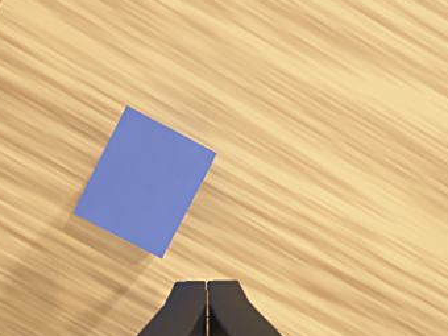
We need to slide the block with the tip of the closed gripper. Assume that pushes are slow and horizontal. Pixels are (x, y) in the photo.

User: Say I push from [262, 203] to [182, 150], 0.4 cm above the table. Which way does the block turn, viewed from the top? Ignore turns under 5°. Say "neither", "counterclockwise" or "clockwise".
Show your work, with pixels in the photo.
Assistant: In the photo, it goes mostly left.
The center of mass is at [151, 181]. Projected to the push's height, it's at [156, 179].
The push's line passes above the center of mass.
Pushing left, above the center of mass, turns it counterclockwise.
Answer: counterclockwise
